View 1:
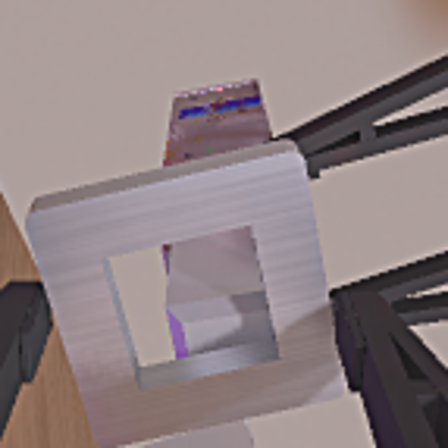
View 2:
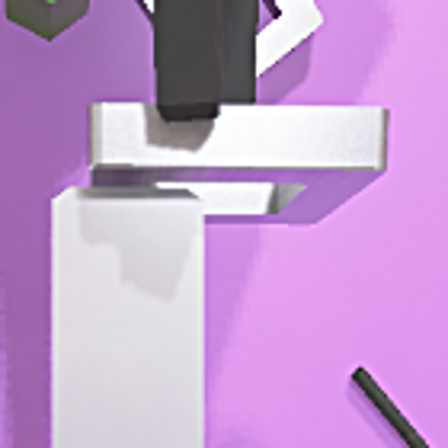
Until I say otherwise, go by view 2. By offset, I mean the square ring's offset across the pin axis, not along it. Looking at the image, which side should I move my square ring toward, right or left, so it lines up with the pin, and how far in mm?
Left, 11.2 mm
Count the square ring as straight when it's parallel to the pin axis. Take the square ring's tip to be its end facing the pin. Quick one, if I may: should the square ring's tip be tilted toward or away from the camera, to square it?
Toward
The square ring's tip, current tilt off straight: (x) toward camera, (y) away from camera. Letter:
y
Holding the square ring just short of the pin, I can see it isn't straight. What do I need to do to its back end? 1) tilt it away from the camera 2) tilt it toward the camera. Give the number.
1
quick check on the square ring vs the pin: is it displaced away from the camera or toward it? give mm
away from the camera, 4.8 mm
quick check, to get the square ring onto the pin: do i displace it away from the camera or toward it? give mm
toward the camera, 4.8 mm
